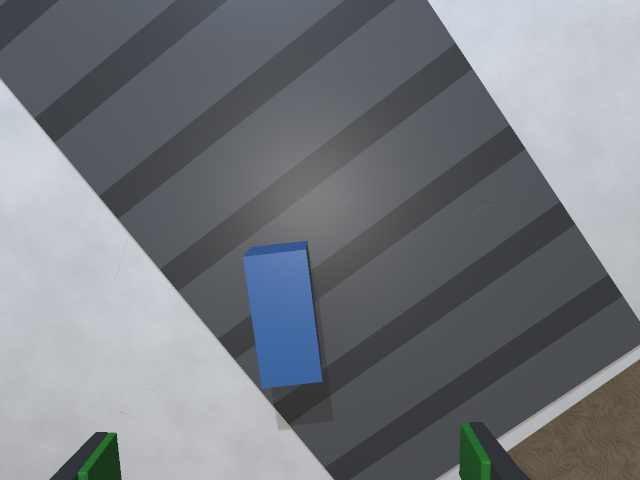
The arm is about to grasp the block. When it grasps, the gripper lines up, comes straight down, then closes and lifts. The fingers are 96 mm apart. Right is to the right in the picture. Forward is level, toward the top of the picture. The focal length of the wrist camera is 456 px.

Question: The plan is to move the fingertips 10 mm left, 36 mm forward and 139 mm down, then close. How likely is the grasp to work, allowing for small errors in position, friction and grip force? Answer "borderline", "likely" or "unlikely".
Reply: likely

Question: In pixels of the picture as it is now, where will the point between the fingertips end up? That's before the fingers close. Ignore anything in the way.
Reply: (286, 242)

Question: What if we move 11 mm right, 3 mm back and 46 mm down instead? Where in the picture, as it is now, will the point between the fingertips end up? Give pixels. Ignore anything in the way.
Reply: (325, 385)

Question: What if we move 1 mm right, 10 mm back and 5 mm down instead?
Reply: (293, 472)
